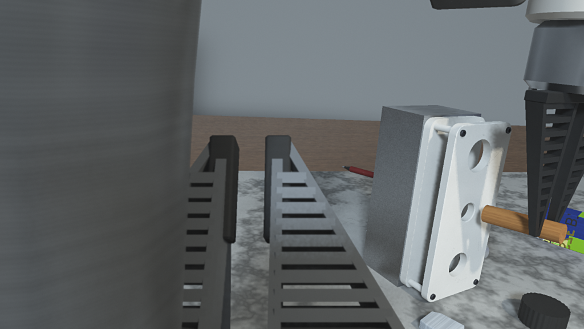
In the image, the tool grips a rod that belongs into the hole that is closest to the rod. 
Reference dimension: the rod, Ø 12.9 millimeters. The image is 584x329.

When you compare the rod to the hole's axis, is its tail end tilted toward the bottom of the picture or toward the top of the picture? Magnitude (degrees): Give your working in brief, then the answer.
Tip at [485, 213]
50 mm back along its center line: [562, 233]
If it were straight, that would be at [555, 242]
The difference has a component of 10.7 px toward the top of the picture
At about 1.58 px/mm, that's 10.7 / 1.58 = 6.8 mm
Its tail end leans asin(6.8 / 50) = 8° that way, so its tip points toward the bottom of the picture
Answer: 8° up

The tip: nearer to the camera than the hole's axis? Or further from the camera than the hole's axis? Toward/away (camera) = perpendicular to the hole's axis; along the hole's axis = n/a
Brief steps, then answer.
Tip at [485, 213], hole at [468, 212]
Gap along the axis ≈ 8.3 mm
Pushed straight in, it lands at [475, 209]
Its miss has a component of 5.5 px further from the camera
Scale that way ≈ 0.78 px/mm
Offset = 5.5 / 0.78 = 7.1 mm
Answer: Further

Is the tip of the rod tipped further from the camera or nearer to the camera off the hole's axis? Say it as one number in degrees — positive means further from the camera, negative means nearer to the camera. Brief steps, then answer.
Tip at [485, 213]
50 mm back along its center line: [562, 233]
If it were straight, that would be at [555, 242]
The difference has a component of 4.2 px further from the camera
At about 0.71 px/mm, that's 4.2 / 0.71 = 5.9 mm
Its tail end leans asin(5.9 / 50) = 7° that way, so its tip points nearer to the camera
Answer: -7
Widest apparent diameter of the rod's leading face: 18 px
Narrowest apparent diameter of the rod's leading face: 8 px
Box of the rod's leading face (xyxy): [481, 204, 489, 221]
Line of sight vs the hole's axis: 58°
